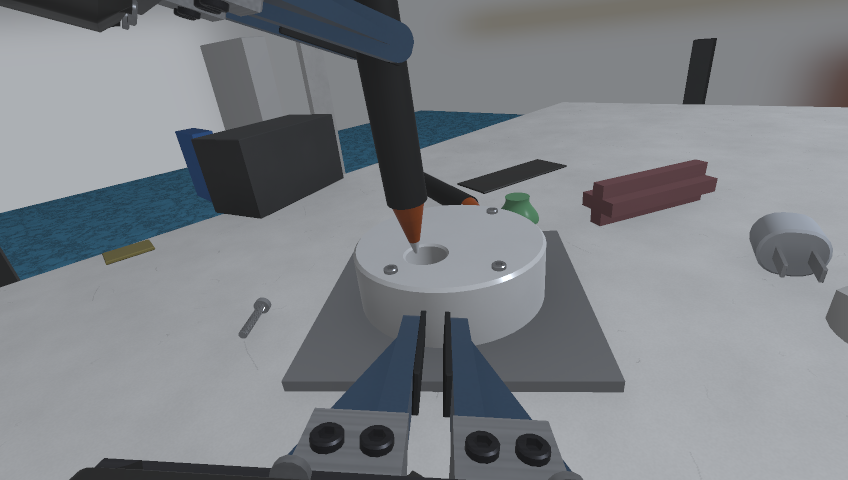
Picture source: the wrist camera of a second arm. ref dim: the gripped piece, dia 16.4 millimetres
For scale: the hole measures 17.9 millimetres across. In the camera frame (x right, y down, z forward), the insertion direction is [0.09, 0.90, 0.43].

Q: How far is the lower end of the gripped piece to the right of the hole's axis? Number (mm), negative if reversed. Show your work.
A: Lower end at (416, 252), hole at (425, 253)
Gap along the axis ≈ 0.7 mm
Pushed straight in, it lands at (416, 253)
Its miss has a component of 9.2 px to the left
Scale that way ≈ 2.33 px/mm
Offset = 9.2 / 2.33 = 3.9 mm
Final answer: -3.9

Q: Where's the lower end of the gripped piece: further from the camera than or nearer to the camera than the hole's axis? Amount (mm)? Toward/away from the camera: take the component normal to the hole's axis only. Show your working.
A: Lower end at (416, 252), hole at (425, 253)
Gap along the axis ≈ 0.7 mm
Pushed straight in, it lands at (416, 253)
Its miss has a component of 0.9 px further from the camera
Scale that way ≈ 1.06 px/mm
Offset = 0.9 / 1.06 = 0.8 mm
Final answer: Further, 0.8 mm

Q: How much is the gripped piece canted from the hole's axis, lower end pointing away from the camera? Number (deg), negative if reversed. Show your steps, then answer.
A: Lower end at (416, 252)
50 mm back along its center line: (396, 139)
If it were straight, that would be at (402, 135)
The difference has a component of 2.6 px nearer to the camera
At about 0.53 px/mm, that's 2.6 / 0.53 = 4.9 mm
Its back end leans asin(4.9 / 50) = 6° that way, so its lower end points further from the camera
Final answer: +6

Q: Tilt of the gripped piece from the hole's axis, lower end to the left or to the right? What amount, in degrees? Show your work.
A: Lower end at (416, 252)
50 mm back along its center line: (396, 139)
If it were straight, that would be at (402, 135)
The difference has a component of 6.8 px to the left
At about 2.69 px/mm, that's 6.8 / 2.69 = 2.5 mm
Its back end leans asin(2.5 / 50) = 3° that way, so its lower end points to the right
Final answer: Right, 3 degrees

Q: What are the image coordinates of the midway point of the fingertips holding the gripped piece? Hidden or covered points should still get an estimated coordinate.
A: (388, 47)

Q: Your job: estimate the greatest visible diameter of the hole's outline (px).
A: 42 px

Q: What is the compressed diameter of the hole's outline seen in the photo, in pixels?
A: 19 px

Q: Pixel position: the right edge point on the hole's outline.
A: (446, 251)

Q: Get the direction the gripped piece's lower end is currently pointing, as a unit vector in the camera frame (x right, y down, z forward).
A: [0.13, 0.85, 0.51]
